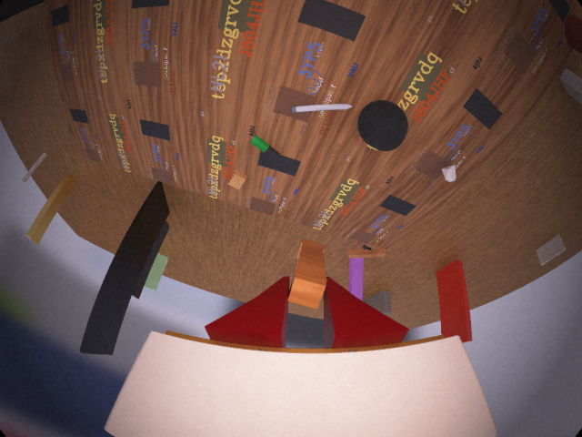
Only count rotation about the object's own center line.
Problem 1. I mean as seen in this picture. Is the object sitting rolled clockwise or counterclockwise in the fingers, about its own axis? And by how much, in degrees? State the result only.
15° clockwise
